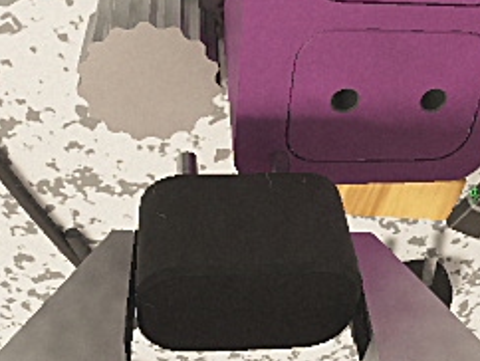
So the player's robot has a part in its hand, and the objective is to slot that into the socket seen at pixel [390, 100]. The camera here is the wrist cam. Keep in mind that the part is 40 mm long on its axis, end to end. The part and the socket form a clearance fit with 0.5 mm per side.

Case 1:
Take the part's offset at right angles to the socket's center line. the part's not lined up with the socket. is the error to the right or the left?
to the left
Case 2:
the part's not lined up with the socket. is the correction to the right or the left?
to the right
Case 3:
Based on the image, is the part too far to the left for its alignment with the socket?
Yes
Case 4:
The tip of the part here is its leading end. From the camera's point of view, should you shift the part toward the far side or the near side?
The near side
